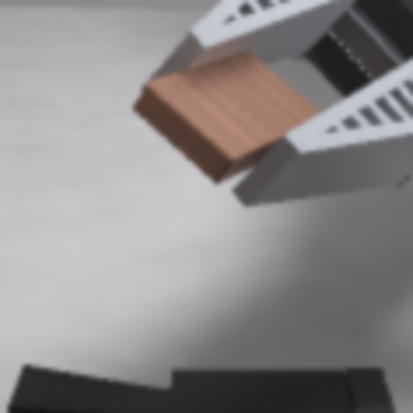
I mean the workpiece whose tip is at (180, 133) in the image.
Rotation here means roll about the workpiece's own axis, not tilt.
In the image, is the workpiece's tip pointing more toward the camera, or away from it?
toward
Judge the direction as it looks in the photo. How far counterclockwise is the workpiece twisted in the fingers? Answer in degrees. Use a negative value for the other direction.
9
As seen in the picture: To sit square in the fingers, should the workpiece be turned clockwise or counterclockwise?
clockwise
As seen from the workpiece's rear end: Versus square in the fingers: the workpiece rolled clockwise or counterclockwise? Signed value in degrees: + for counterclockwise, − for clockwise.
-9
